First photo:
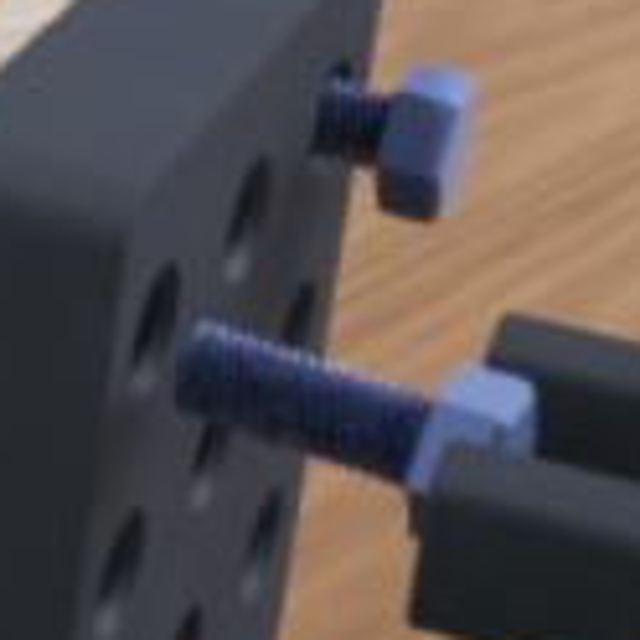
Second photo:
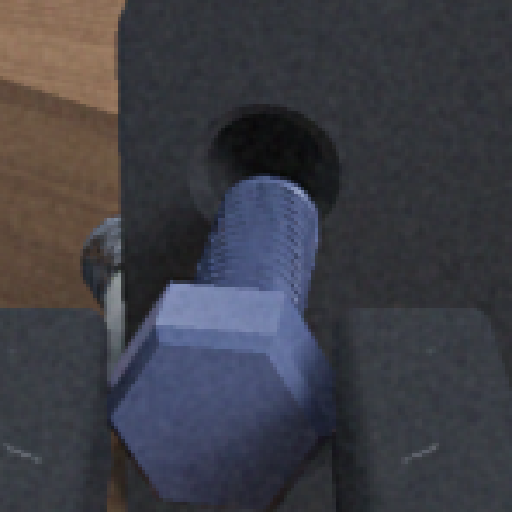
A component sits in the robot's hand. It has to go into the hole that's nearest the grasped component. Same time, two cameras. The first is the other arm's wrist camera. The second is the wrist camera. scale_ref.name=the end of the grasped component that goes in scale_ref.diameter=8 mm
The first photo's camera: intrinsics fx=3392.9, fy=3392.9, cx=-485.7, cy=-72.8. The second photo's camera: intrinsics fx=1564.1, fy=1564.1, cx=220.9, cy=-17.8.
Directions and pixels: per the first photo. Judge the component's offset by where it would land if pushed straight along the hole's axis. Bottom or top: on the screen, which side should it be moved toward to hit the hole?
top

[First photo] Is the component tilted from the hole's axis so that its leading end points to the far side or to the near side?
Far side

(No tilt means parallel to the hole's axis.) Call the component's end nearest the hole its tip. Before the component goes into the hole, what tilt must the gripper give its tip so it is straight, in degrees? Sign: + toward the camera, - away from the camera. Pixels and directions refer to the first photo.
+4°

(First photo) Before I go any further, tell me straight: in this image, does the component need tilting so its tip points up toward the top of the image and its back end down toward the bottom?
No

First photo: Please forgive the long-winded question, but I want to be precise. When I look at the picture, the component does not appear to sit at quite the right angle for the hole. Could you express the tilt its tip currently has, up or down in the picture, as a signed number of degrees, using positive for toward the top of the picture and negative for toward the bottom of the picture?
+2°

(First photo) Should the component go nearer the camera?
Yes

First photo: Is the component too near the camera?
No
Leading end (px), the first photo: (190, 365)
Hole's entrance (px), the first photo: (154, 331)
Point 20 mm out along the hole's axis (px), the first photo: (397, 402)
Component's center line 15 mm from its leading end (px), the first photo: (366, 425)
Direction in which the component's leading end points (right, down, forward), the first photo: [-0.83, -0.25, 0.50]
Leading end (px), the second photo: (268, 222)
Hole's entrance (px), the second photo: (264, 175)
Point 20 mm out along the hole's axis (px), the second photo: (251, 310)
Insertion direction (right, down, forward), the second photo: [0.07, -0.32, 0.94]
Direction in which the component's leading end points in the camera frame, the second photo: [0.15, -0.32, 0.94]
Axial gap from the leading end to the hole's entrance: 3.2 mm
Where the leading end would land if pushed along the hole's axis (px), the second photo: (269, 203)
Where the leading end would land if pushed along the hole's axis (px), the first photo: (153, 355)

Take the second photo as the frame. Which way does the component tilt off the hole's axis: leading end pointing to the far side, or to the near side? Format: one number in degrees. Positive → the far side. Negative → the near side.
0

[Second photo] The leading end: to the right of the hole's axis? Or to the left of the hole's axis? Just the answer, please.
Right
